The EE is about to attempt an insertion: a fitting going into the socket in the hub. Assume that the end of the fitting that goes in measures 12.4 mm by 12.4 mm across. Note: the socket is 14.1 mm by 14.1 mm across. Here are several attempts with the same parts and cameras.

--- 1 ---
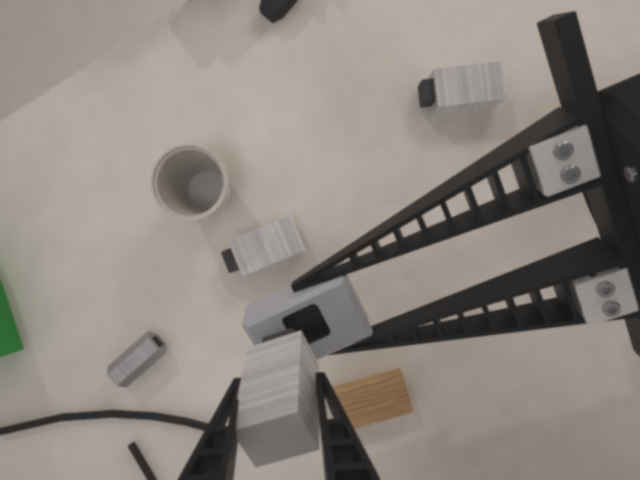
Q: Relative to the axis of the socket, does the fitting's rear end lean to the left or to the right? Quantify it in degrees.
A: 3° left
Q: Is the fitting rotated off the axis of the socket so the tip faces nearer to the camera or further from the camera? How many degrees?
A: 10° nearer
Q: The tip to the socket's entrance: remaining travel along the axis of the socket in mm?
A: 7.4 mm

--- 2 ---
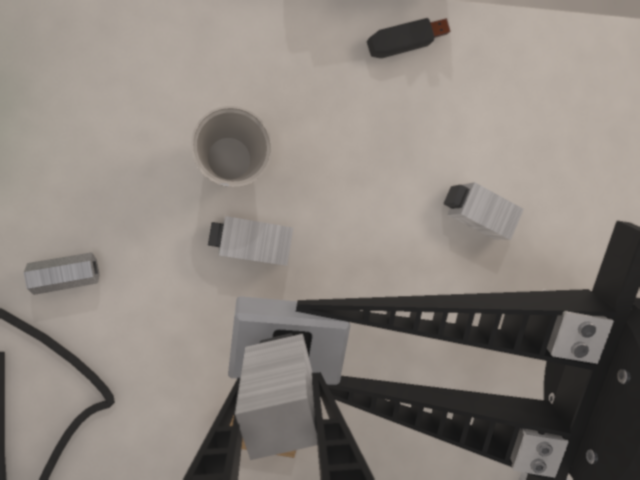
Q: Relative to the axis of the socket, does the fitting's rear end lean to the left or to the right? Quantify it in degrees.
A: 3° left
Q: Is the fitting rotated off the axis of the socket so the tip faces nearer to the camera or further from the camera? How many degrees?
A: 0°
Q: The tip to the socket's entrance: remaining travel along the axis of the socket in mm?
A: 2.8 mm

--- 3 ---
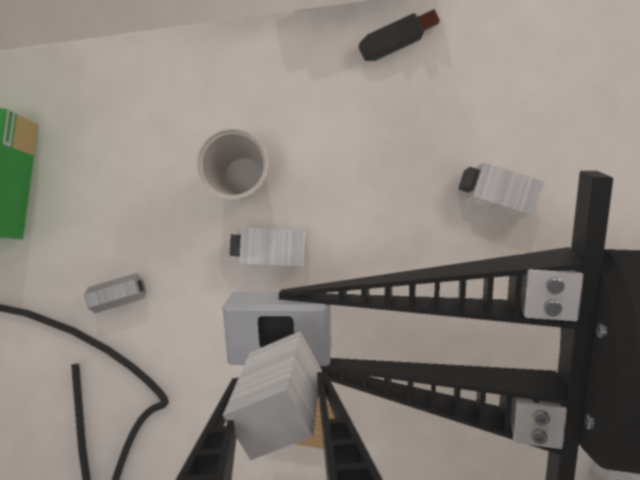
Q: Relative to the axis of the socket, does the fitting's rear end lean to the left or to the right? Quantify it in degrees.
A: 0°
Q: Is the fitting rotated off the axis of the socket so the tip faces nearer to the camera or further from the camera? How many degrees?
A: 0°
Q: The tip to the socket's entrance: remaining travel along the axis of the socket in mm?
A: 19.4 mm

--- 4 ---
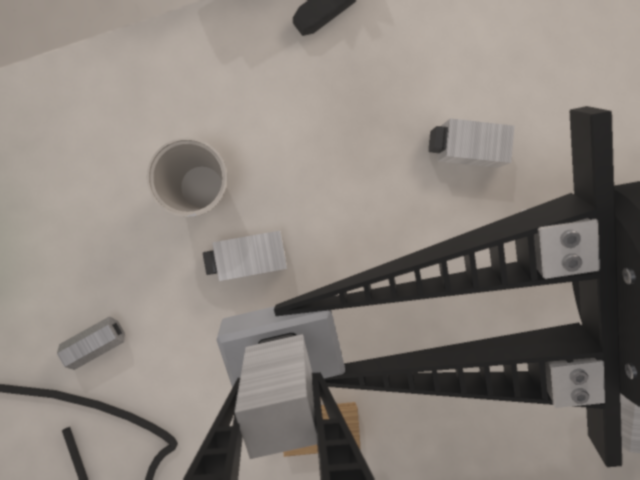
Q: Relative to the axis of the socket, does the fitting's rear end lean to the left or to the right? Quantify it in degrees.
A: 0°
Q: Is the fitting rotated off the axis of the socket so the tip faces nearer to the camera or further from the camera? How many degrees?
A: 1° further
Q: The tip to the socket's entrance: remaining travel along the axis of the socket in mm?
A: 1.4 mm

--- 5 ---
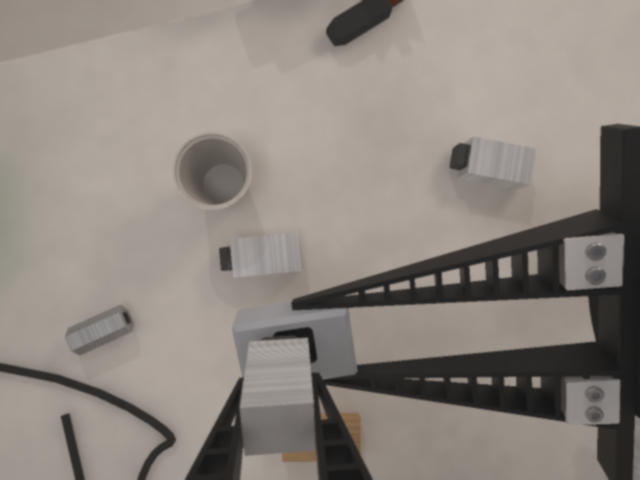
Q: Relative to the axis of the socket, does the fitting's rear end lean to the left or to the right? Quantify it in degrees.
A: 2° right
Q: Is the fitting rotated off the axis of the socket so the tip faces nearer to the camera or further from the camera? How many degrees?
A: 3° nearer
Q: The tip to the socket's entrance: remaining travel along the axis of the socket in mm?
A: 1.2 mm

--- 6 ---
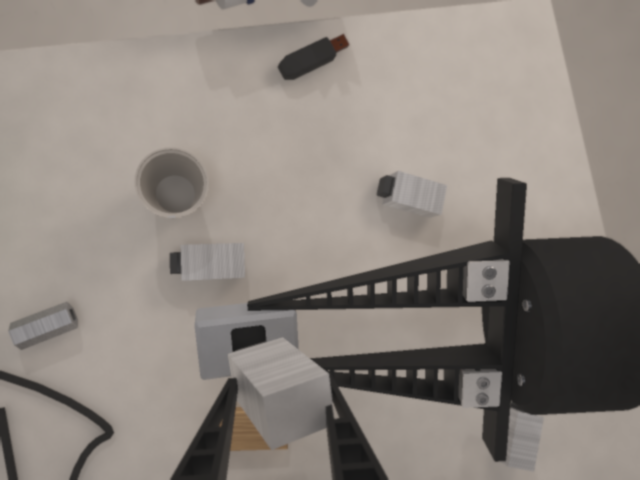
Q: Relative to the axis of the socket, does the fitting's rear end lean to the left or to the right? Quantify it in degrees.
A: 15° right
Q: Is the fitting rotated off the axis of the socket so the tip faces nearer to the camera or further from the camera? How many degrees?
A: 5° further
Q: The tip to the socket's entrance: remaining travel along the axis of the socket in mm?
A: 30.9 mm
